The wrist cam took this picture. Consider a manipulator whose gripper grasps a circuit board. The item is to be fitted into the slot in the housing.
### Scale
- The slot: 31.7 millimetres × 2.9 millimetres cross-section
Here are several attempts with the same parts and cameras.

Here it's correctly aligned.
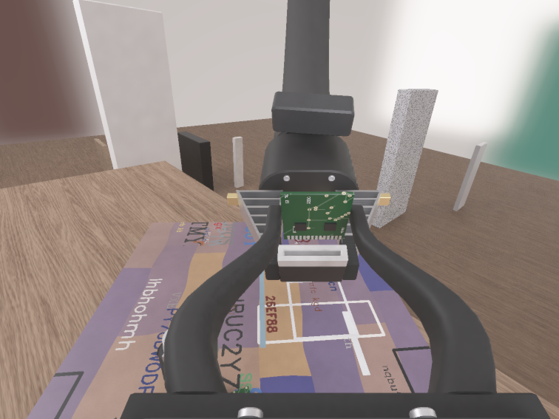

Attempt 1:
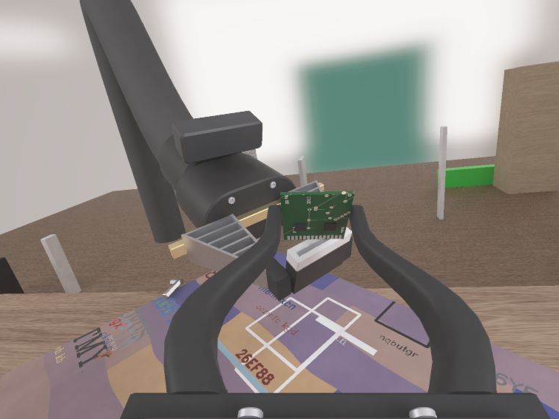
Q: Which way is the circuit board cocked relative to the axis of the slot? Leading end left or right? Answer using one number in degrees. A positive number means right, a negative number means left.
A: 3
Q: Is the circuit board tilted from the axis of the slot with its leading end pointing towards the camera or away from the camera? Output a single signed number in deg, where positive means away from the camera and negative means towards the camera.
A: 11
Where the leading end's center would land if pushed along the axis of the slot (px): (312, 246)
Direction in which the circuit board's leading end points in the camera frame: [0.00, 0.60, 0.80]
